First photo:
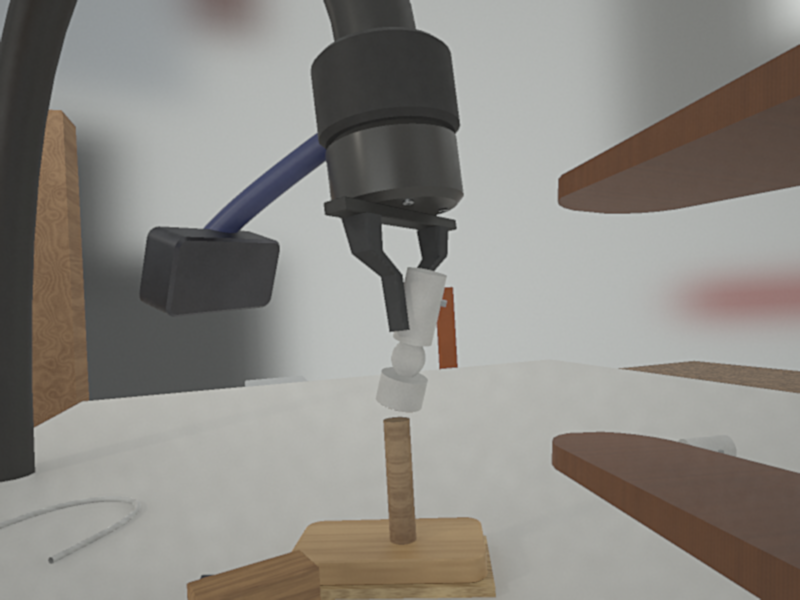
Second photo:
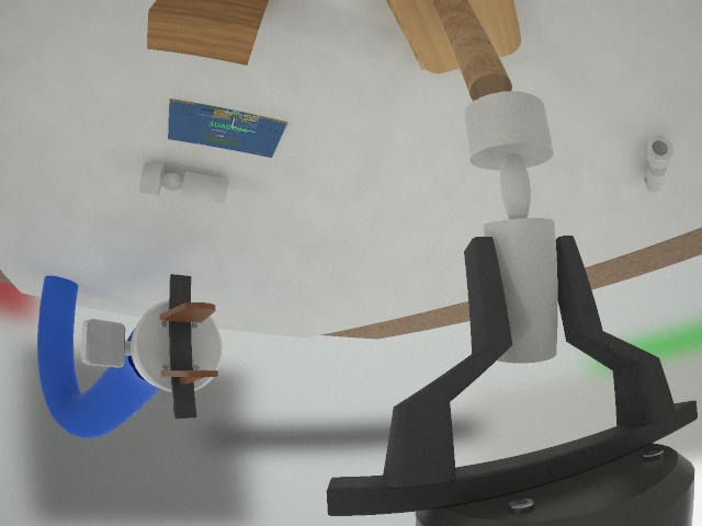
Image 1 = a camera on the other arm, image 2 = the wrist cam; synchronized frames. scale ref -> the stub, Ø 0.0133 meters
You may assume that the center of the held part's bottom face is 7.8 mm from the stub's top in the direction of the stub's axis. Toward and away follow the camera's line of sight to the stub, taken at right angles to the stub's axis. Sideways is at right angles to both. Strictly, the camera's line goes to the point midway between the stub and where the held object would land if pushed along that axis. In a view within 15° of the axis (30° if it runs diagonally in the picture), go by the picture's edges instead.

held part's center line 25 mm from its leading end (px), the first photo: x=408, y=355

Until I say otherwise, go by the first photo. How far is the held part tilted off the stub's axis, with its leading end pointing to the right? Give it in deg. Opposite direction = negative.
-15

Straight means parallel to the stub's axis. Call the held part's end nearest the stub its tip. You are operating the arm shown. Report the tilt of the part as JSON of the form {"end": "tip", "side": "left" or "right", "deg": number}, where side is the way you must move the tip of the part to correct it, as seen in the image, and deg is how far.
{"end": "tip", "side": "right", "deg": 15}
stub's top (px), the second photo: x=491, y=90
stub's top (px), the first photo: x=396, y=419
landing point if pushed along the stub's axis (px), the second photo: x=497, y=92

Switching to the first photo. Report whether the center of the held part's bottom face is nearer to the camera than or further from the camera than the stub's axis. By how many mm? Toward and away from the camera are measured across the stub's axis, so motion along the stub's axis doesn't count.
further, 1.5 mm

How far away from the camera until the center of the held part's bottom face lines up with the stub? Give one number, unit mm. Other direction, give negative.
-1.5

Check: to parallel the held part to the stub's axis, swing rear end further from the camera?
yes

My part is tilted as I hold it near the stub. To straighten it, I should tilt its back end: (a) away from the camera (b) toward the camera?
a
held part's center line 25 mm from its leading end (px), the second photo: x=516, y=195
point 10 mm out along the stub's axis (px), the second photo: x=500, y=114
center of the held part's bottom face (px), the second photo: x=504, y=110
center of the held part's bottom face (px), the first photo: x=398, y=402
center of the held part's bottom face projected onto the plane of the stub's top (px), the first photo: x=399, y=418
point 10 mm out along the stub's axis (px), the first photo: x=395, y=399

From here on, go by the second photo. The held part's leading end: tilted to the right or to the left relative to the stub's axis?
right

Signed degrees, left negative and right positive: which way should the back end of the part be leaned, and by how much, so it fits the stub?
+10°
